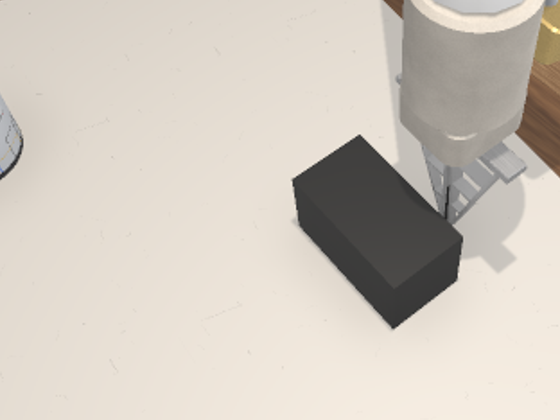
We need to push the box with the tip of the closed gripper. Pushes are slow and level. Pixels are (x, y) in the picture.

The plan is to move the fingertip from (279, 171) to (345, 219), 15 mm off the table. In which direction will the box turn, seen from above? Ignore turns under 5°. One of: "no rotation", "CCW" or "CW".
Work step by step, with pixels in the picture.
In the picture, it goes mostly right.
The center of mass is at (376, 231). Projected to the push's height, it's at (376, 240).
The push's line passes through the center of mass.
Pushing right, through the center of mass, slides it with almost no turn.
Answer: no rotation
